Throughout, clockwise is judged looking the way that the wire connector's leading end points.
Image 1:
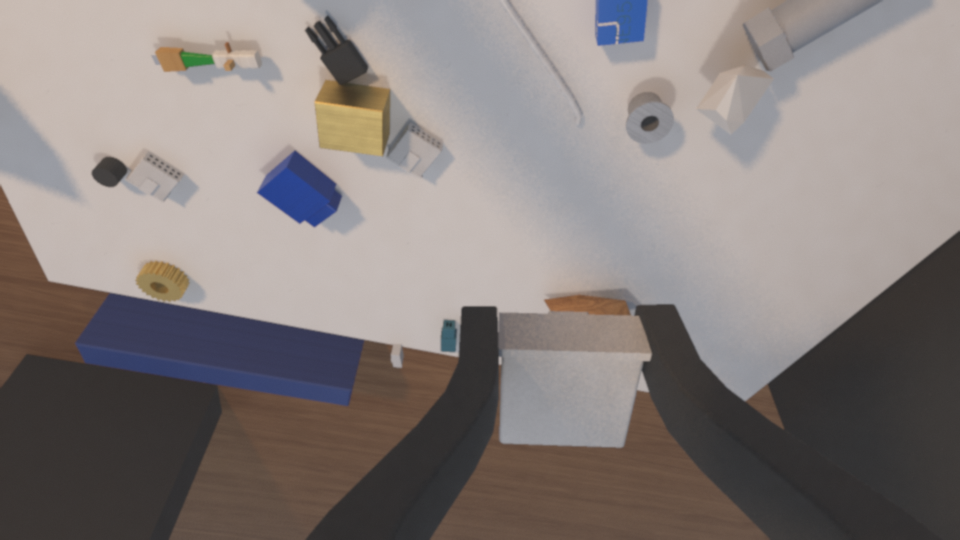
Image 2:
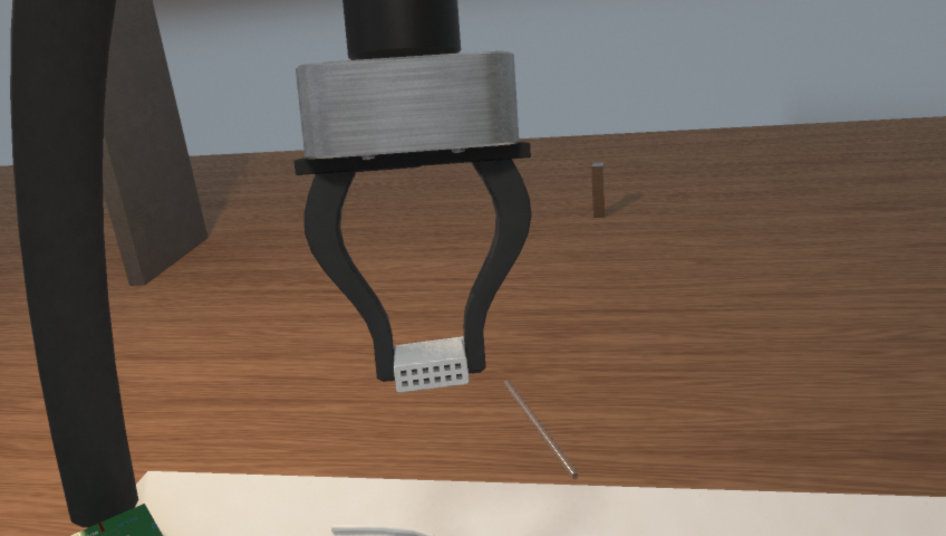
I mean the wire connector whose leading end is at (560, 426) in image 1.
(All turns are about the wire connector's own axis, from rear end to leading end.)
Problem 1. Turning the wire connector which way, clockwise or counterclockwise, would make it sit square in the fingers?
Counterclockwise
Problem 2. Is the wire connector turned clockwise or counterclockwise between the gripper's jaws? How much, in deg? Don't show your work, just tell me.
Clockwise, 2°
